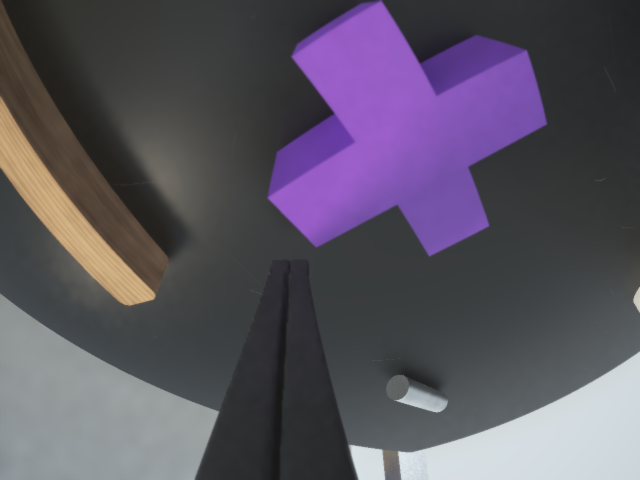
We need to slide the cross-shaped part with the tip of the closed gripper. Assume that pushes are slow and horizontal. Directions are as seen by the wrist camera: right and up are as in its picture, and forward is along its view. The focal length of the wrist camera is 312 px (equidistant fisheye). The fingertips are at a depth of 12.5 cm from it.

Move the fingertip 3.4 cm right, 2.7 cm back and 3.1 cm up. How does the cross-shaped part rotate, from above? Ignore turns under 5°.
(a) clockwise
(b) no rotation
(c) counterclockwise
b

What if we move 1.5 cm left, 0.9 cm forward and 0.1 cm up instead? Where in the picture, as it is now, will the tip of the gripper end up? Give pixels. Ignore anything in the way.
(258, 269)

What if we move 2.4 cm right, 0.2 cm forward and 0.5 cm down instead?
(349, 286)

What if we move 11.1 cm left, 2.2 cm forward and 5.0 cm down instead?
(111, 349)
